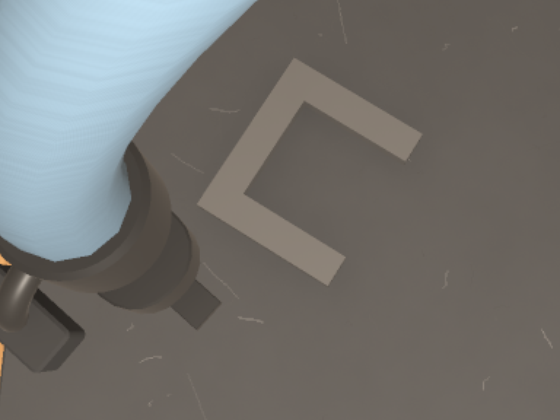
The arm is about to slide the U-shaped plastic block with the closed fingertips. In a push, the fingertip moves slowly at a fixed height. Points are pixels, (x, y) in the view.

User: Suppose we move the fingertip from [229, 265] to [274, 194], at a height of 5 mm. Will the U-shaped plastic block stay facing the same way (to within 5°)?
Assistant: Yes
